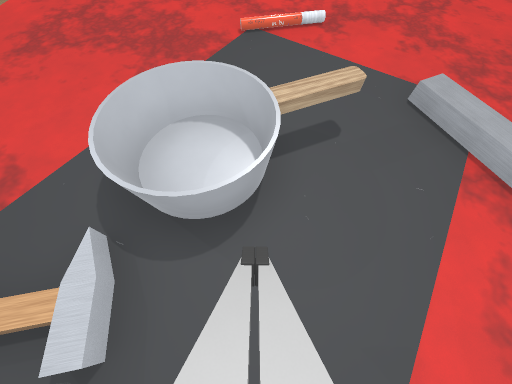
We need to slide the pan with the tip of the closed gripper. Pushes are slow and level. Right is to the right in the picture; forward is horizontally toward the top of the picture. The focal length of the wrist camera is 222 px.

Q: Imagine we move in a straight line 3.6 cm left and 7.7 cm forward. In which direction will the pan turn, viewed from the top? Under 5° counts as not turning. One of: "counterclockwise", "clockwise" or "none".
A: none

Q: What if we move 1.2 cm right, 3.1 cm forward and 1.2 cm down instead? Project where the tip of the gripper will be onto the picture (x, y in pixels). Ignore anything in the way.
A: [271, 217]

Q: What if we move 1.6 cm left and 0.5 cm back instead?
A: [227, 266]

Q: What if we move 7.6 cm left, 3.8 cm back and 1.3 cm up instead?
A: [85, 337]

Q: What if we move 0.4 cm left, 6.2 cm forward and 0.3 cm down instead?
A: [249, 172]

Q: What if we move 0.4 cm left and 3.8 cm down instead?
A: [249, 269]

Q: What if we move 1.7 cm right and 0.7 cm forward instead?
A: [283, 245]
